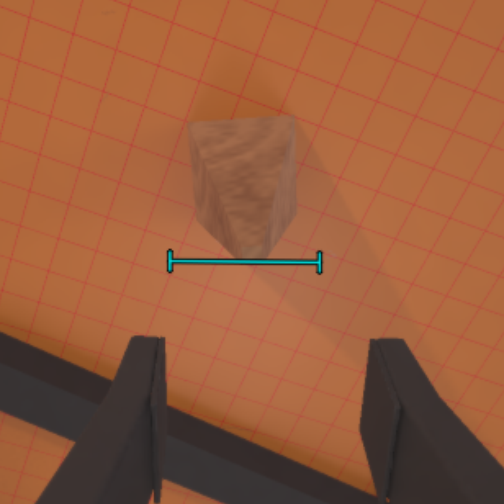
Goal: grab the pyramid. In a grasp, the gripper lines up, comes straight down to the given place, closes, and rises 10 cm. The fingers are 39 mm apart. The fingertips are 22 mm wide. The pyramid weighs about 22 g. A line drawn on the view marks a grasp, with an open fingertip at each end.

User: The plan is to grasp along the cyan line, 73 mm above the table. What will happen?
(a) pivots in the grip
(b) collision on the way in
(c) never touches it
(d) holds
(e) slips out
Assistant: c
